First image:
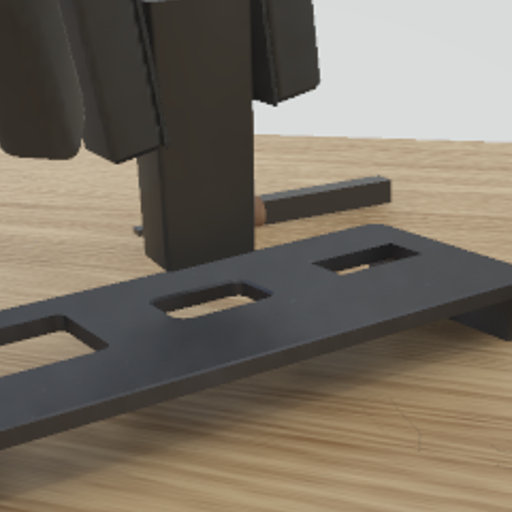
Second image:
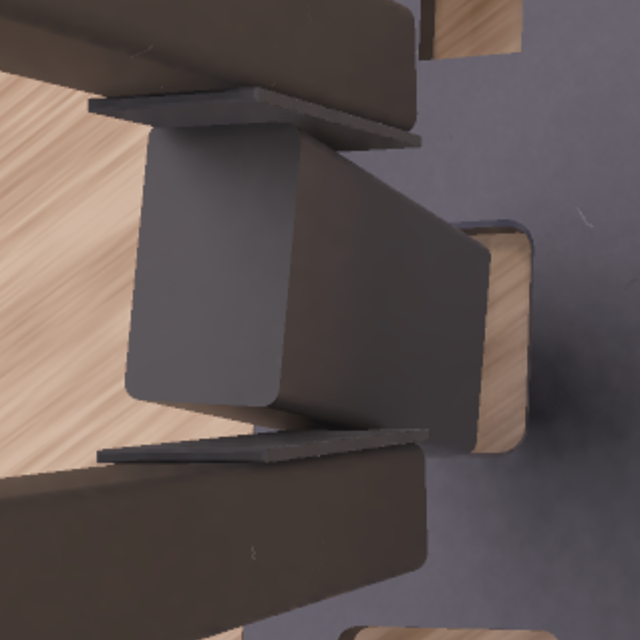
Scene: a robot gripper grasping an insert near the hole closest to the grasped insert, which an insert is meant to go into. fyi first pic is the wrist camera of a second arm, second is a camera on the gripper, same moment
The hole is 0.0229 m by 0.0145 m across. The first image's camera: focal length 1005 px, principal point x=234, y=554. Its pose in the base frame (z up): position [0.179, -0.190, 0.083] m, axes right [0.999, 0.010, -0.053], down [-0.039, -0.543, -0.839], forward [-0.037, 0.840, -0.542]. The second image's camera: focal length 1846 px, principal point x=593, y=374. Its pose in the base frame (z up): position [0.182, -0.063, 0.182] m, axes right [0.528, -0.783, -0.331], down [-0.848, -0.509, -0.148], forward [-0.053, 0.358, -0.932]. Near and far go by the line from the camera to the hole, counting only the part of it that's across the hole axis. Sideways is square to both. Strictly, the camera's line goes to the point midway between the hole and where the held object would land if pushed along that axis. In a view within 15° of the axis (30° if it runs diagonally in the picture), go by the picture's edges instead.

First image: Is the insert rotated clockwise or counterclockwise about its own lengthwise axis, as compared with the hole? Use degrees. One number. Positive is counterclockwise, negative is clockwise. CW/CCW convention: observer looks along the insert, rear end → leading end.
-3

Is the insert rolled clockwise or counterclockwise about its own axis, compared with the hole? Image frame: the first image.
Clockwise

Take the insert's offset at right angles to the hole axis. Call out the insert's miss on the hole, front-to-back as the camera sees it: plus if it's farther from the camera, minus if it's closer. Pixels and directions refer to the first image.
-2.2 mm

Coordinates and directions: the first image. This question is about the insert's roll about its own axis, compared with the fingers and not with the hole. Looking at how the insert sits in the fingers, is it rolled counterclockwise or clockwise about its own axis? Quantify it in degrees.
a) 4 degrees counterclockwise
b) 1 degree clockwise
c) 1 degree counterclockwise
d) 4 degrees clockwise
d

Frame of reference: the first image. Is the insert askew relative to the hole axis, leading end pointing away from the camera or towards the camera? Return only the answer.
Away

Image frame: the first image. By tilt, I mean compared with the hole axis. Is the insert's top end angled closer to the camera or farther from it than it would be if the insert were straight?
It's angled closer to the camera.
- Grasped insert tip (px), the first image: x=200, y=251
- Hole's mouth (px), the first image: x=211, y=297
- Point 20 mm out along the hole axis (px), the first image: x=205, y=198
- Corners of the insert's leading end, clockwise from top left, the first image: x=142, y=252, x=229, y=232, x=257, y=250, x=168, y=273
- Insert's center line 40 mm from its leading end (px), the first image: x=188, y=32
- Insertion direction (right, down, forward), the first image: [0.05, 0.84, 0.54]
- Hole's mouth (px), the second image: x=458, y=338
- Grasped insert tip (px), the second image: x=424, y=346
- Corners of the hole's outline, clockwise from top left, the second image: x=397, y=230, x=529, y=223, x=522, y=451, x=387, y=452
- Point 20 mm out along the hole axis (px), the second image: x=369, y=301
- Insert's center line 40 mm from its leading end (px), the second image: x=251, y=277
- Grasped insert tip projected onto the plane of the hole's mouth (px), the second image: x=467, y=363
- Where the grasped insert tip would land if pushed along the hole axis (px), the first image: x=203, y=301
